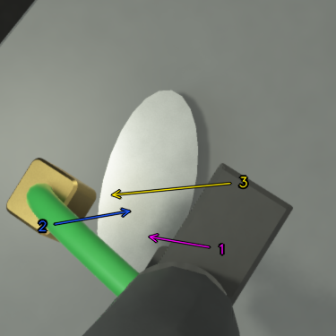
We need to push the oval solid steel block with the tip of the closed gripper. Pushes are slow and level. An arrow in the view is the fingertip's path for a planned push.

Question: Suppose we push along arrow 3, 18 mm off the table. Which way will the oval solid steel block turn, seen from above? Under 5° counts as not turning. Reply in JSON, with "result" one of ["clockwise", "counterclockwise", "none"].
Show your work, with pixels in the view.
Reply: The push goes from (230, 183) to (112, 194).
In the view, it goes mostly left.
The center of mass is at (148, 190).
The push's line passes through the center of mass.
Pushing left, through the center of mass, slides it with almost no turn.
Answer: {"result": "none"}
